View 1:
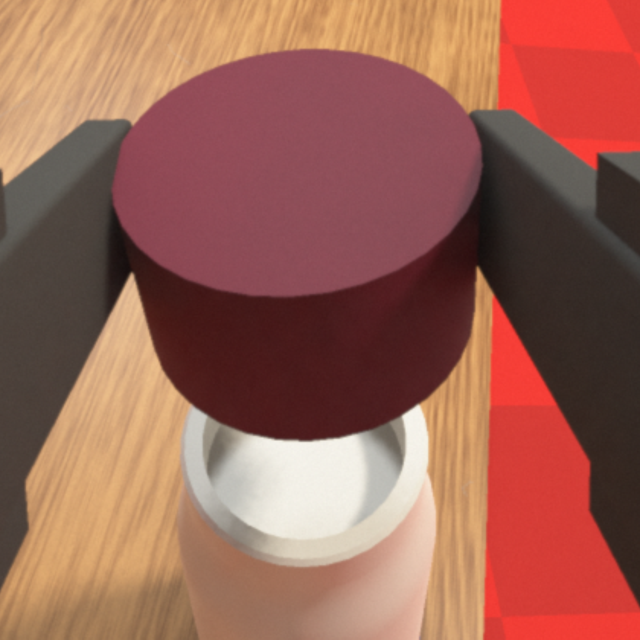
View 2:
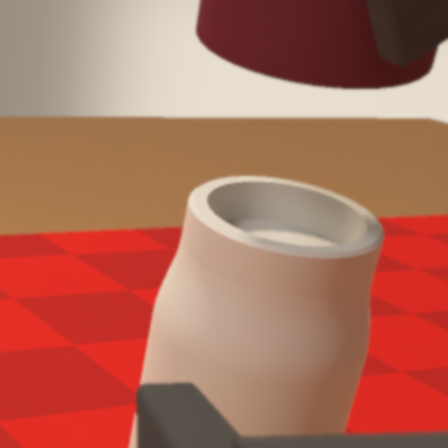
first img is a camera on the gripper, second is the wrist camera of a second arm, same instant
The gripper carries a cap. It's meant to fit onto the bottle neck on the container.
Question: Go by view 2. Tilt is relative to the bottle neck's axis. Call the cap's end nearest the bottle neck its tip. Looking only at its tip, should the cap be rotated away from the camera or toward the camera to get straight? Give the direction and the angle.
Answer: Toward the camera, 5°

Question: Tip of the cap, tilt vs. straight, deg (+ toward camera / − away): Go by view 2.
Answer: -5°

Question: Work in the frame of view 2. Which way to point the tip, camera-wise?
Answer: Toward the camera.

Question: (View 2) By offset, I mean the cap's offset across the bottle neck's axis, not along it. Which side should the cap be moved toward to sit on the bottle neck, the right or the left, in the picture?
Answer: right
